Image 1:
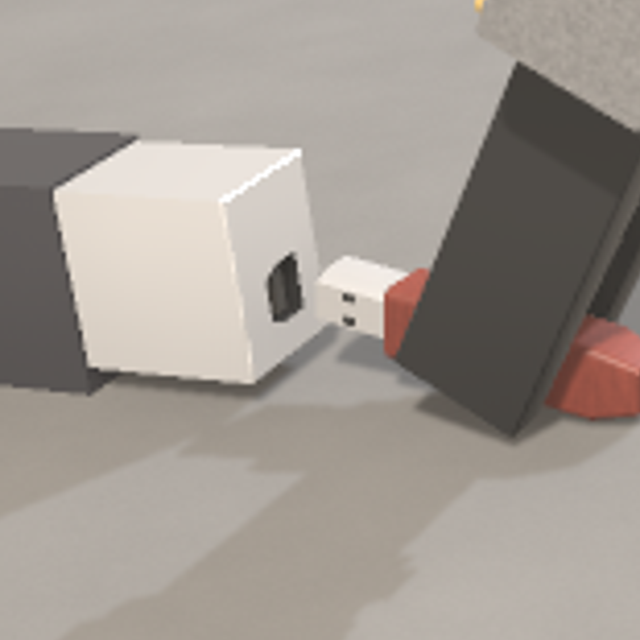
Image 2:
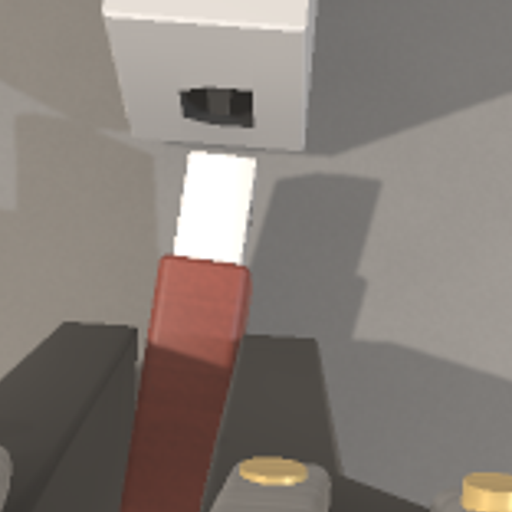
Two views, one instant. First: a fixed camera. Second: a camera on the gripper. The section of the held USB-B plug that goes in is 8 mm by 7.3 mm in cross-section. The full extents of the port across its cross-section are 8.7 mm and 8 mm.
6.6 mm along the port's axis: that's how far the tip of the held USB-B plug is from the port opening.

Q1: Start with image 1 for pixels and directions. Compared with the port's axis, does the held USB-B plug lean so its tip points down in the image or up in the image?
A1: up
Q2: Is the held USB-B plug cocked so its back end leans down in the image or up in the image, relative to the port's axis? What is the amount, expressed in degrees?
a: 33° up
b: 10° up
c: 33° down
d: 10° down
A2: d
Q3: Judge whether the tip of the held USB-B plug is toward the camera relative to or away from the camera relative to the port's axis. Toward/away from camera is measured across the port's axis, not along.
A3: away
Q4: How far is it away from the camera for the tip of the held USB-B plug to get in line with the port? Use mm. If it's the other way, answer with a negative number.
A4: -1.4
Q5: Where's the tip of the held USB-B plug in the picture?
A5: (329, 290)
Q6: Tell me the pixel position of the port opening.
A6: (284, 290)
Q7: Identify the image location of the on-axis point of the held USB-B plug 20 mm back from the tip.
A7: (450, 326)
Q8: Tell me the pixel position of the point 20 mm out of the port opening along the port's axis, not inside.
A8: (406, 300)
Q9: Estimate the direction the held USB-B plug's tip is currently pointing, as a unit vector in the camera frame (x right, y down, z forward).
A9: [-0.85, -0.24, 0.47]
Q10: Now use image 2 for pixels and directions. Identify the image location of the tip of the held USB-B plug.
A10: (224, 162)
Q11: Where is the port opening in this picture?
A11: (217, 107)
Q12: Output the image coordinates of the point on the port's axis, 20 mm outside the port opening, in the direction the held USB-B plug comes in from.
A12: (199, 275)
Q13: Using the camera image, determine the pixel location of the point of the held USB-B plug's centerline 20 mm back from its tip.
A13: (196, 340)
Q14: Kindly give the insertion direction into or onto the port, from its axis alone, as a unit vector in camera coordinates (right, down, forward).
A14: [0.08, -0.96, 0.27]
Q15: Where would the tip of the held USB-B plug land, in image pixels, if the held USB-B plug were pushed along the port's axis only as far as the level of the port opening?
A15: (230, 108)
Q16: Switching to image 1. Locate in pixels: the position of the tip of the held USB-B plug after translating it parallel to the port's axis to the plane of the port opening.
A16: (290, 286)
